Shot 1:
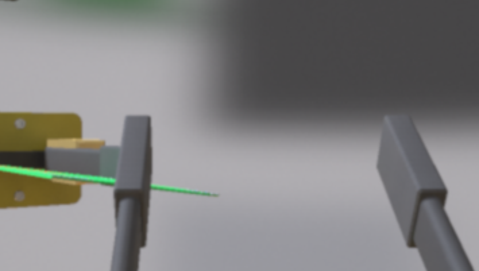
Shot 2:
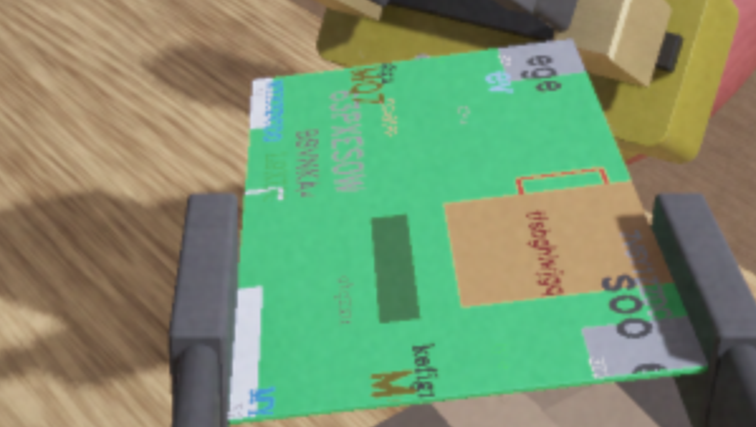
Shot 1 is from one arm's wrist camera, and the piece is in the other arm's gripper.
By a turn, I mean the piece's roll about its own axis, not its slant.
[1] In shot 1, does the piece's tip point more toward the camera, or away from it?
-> toward

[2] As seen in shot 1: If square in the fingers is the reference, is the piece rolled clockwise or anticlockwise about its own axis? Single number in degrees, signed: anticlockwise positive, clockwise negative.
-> -8
